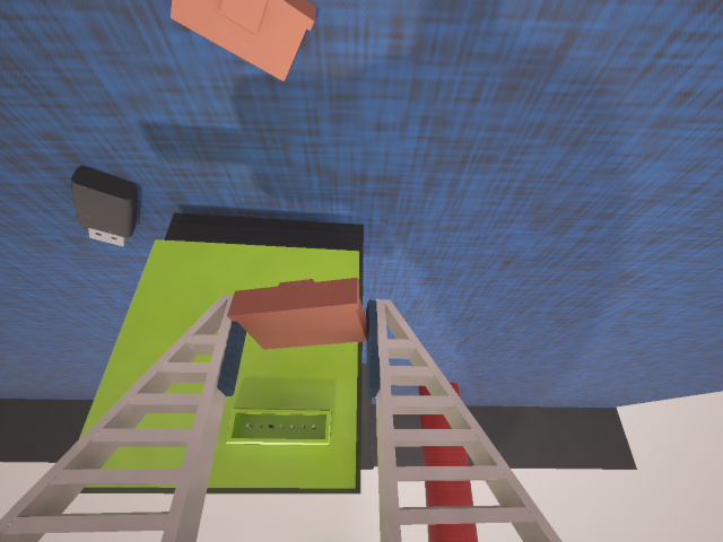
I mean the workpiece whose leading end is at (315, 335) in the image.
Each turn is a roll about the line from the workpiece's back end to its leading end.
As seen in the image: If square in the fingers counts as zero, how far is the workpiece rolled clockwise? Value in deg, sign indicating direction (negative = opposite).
+2
